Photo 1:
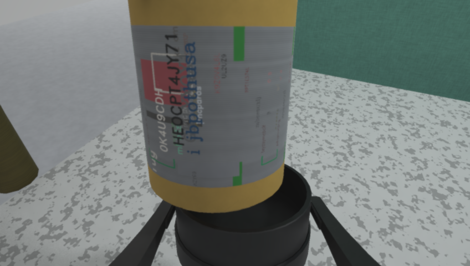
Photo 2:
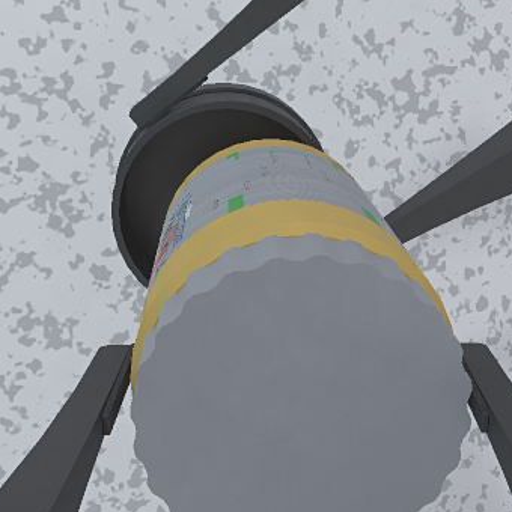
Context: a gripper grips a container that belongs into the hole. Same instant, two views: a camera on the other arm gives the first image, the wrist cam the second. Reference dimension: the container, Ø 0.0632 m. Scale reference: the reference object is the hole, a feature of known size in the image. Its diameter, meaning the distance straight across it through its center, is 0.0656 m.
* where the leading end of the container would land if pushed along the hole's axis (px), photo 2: (266, 230)
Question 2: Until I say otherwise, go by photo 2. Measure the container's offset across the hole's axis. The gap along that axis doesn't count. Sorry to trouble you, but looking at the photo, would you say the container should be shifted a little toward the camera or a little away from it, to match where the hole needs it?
toward
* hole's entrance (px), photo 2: (226, 213)
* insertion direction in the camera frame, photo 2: [-0.09, -0.23, 0.97]
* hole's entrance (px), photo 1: (242, 185)
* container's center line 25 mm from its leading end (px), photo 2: (275, 271)
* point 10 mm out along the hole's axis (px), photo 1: (242, 168)
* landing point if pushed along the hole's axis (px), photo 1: (217, 191)
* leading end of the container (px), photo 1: (217, 174)
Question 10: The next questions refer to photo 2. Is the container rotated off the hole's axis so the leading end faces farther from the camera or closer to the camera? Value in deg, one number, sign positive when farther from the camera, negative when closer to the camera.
0
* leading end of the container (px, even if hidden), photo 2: (269, 241)
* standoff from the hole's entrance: 10.2 mm
